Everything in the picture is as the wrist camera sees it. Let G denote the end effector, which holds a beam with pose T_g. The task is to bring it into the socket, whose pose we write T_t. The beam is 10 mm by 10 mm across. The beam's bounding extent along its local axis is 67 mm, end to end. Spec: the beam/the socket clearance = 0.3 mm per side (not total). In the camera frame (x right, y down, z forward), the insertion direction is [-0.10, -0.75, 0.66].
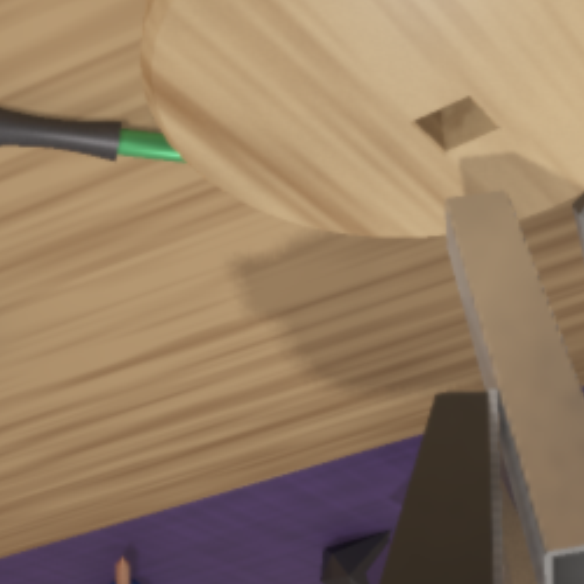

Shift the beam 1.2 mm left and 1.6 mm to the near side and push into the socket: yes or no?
No. Tilt the beam's rear end 5.7 degrees left and 21.6 degrees to the far side, pivoting on its tip. Roll it 30.4 degrees counterclockwise, as seen from its rear end. Then make that move, and push it straight in.
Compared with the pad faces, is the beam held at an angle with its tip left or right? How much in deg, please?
9.8 degrees left
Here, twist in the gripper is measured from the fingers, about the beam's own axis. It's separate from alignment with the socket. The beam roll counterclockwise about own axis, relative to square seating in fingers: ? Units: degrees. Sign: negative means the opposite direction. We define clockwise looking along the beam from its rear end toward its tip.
+1.3
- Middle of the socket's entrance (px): (457, 126)
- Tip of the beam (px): (477, 220)
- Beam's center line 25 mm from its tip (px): (509, 321)
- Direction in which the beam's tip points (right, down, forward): [-0.16, -0.44, 0.89]
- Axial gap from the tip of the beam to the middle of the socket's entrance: 18.0 mm
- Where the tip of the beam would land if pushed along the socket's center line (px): (465, 131)
